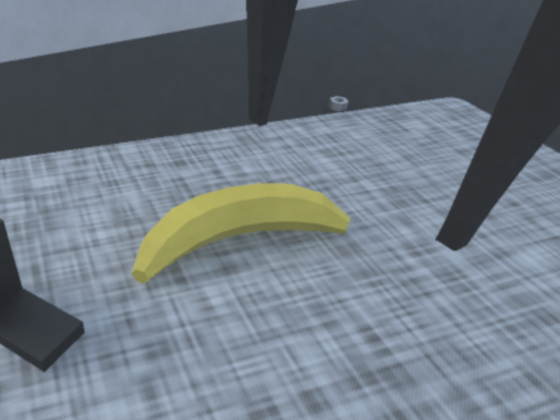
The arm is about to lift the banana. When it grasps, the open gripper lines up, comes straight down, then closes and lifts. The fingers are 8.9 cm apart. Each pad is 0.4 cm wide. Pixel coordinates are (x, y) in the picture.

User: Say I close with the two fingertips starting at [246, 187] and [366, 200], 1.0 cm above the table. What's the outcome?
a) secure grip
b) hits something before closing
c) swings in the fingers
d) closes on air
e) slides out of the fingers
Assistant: d
